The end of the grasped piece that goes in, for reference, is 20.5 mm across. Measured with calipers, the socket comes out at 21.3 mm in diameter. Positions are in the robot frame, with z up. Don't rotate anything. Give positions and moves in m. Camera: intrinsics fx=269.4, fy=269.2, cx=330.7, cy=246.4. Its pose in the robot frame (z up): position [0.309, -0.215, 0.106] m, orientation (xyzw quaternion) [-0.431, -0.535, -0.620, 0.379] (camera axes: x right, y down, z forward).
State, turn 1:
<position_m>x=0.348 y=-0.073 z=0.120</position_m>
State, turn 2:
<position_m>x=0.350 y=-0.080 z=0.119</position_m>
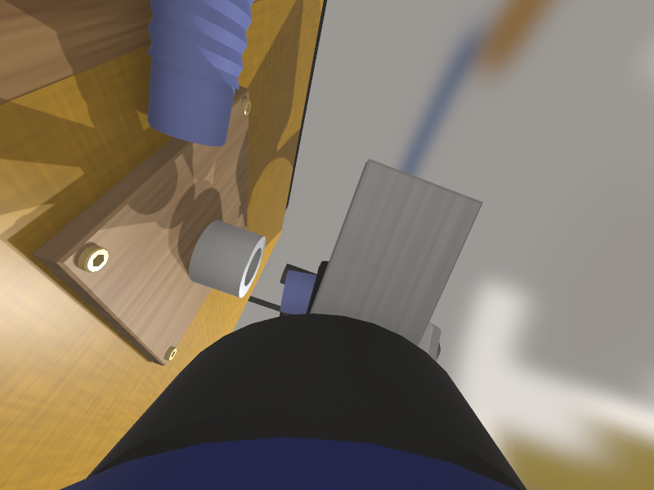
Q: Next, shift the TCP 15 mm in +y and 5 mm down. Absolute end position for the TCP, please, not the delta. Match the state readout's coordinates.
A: x=0.350 y=-0.065 z=0.114
